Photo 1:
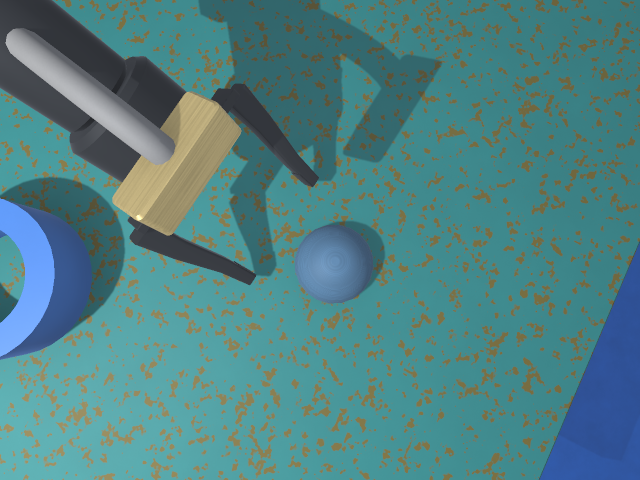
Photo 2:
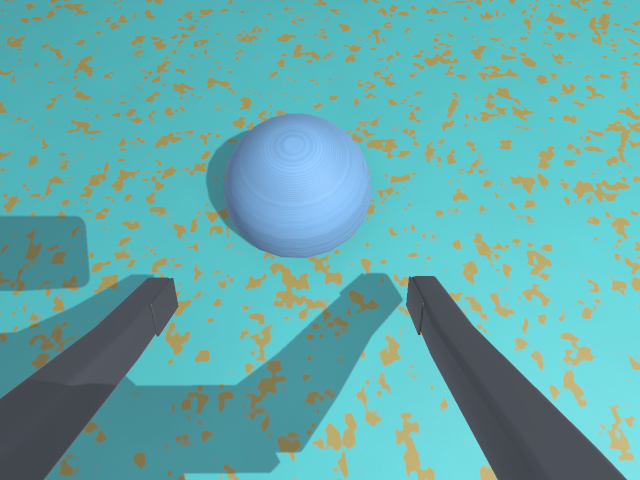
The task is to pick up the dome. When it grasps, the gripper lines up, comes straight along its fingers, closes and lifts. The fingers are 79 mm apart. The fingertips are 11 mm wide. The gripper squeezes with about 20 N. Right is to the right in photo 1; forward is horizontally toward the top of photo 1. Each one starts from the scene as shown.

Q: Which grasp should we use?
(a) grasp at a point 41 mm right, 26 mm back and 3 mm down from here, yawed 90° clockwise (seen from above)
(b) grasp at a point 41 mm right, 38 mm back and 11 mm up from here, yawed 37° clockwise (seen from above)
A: (a)

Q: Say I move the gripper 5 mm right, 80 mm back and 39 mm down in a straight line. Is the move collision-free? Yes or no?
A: No
